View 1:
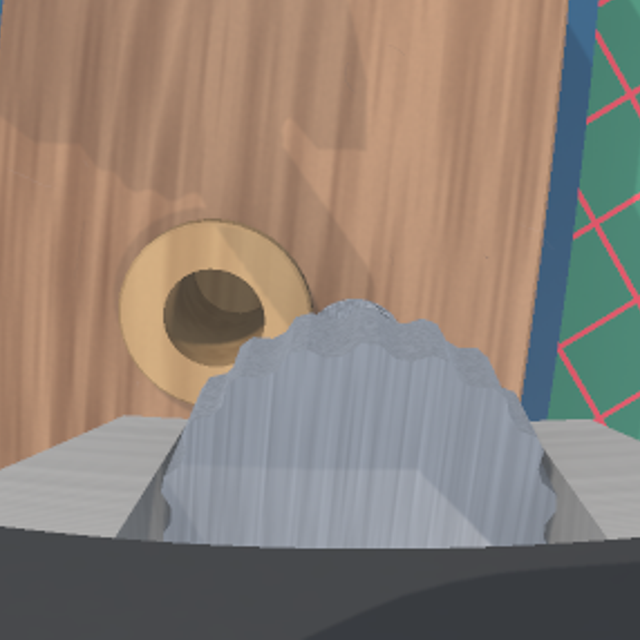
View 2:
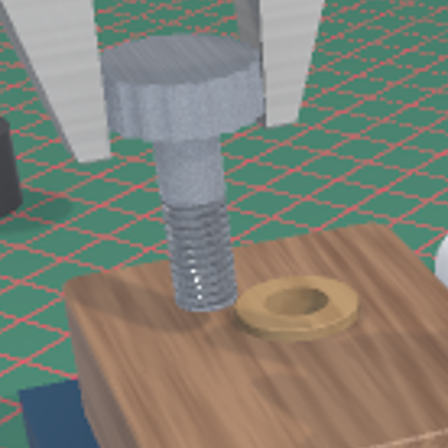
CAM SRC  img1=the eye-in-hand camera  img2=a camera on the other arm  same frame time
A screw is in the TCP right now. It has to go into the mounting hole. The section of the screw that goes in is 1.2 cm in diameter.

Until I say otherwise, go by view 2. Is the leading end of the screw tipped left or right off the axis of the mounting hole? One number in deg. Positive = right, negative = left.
0
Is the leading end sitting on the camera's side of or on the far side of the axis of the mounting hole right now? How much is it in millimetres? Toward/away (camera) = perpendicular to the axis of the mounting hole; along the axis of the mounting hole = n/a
3.8 mm to the camera's side
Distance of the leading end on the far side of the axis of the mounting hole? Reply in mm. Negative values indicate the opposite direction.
-3.8
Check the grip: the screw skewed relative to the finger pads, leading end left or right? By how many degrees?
0°
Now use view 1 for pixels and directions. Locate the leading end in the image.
[354, 345]
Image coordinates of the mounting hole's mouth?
[213, 318]
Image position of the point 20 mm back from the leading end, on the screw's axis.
[355, 405]
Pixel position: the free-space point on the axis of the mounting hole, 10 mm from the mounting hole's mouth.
[201, 342]
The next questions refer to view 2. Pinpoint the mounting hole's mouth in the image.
[296, 301]
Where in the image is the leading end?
[206, 299]
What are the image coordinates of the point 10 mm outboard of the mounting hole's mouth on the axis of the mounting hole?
[291, 253]
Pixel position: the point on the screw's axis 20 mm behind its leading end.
[193, 199]
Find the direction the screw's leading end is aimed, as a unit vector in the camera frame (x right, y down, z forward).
[0.00, 0.84, 0.53]
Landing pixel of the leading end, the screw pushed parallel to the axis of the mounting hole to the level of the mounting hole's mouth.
[209, 318]
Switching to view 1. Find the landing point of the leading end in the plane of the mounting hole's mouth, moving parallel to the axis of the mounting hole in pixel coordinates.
[354, 335]
